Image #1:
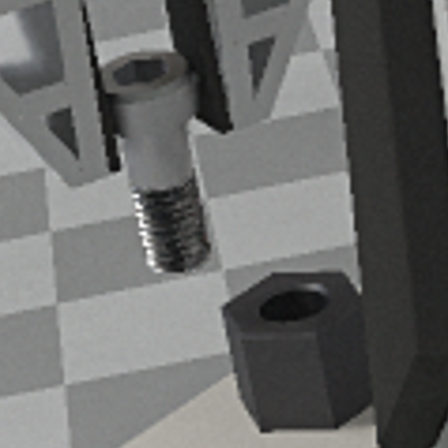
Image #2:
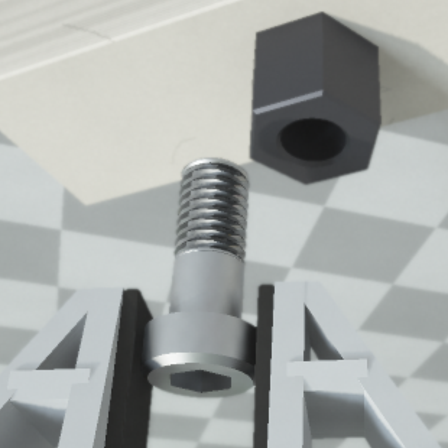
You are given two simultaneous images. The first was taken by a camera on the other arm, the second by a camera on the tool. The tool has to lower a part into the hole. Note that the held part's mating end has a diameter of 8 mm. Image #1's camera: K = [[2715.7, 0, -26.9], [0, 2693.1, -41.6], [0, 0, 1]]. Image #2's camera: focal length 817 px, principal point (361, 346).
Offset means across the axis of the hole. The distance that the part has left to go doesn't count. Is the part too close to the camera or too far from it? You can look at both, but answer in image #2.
Too close

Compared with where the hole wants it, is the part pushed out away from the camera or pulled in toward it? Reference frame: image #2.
Pulled in

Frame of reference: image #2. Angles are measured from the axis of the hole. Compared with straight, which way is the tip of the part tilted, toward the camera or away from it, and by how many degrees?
Toward the camera, 4°

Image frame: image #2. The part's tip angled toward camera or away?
toward

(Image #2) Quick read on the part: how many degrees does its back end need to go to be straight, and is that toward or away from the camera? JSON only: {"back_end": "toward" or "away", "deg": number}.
{"back_end": "toward", "deg": 4}

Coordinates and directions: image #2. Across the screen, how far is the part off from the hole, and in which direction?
11.5 mm to the left
